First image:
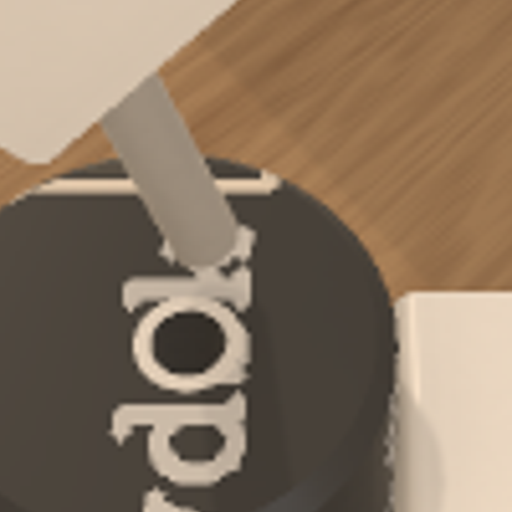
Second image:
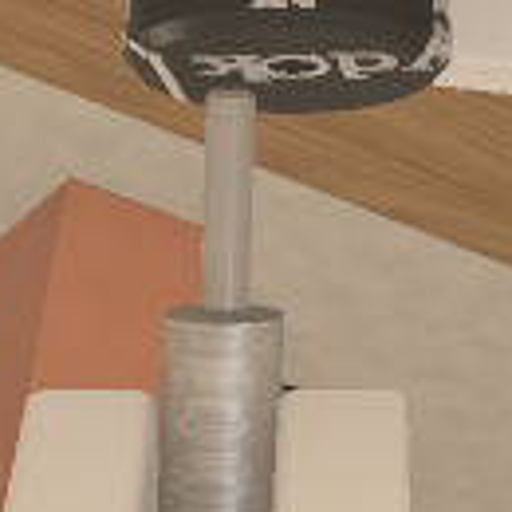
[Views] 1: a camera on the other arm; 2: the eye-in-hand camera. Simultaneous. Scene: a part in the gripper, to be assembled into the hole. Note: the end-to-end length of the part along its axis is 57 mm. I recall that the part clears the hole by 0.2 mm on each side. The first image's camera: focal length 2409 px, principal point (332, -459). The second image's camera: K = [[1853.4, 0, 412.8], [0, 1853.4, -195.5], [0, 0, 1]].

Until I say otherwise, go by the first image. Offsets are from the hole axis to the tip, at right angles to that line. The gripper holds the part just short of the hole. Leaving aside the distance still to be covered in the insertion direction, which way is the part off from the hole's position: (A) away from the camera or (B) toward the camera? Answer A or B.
A

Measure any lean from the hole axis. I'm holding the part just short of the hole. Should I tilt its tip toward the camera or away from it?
Away from the camera.

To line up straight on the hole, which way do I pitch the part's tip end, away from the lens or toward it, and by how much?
Away from the lens, 5°

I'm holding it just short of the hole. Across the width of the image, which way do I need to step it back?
To the left.

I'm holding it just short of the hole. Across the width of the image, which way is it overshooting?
To the right.

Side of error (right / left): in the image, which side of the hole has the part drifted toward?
Right

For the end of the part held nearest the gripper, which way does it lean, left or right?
left

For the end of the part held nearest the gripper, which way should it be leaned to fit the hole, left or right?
right
